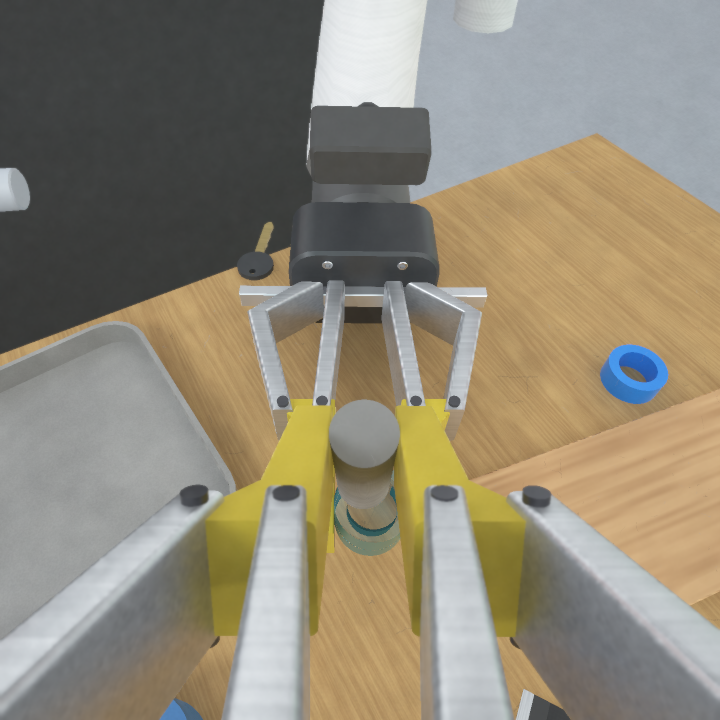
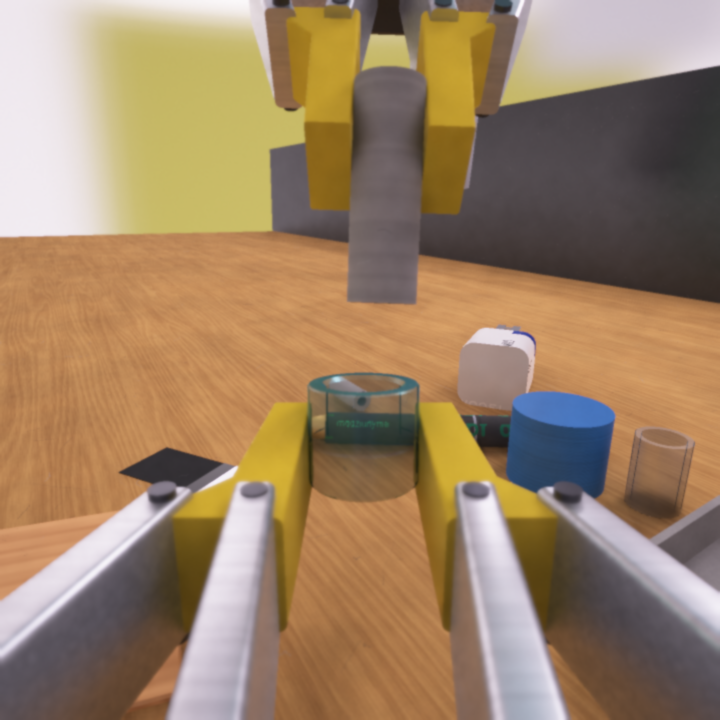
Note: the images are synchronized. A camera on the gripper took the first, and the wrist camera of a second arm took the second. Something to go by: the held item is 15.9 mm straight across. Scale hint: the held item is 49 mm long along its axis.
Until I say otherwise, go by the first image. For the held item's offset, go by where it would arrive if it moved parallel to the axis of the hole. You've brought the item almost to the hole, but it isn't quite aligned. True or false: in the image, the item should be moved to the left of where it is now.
False
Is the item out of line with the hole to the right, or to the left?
left
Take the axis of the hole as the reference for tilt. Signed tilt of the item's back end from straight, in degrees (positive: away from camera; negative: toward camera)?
-4°
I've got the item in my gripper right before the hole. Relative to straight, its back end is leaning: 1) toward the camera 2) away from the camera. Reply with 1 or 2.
1
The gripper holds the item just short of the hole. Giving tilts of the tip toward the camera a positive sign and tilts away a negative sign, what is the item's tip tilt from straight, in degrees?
-4°
